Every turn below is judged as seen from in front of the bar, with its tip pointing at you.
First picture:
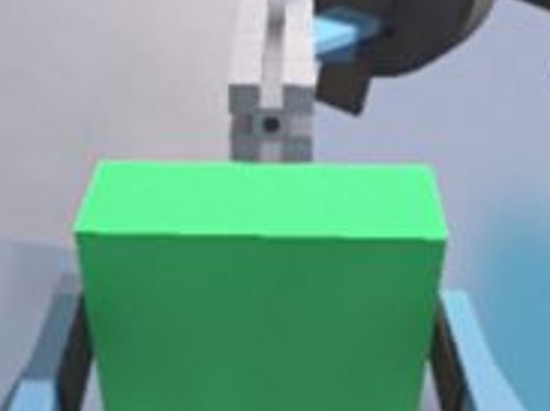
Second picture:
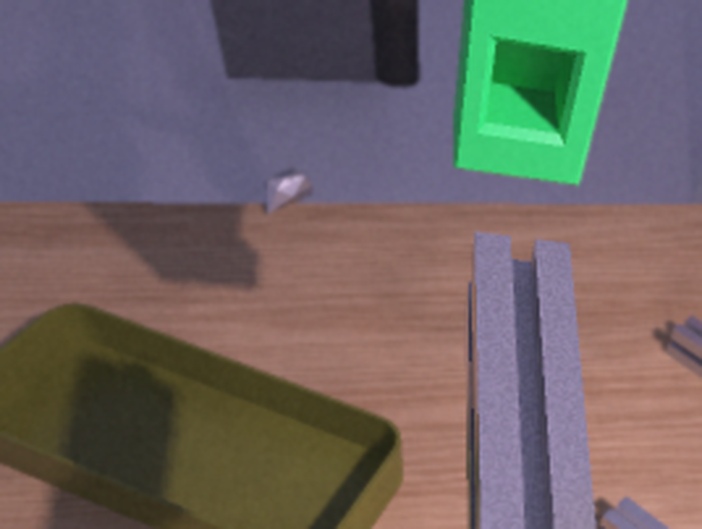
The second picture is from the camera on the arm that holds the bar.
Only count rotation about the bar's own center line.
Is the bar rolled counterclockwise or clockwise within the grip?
counterclockwise
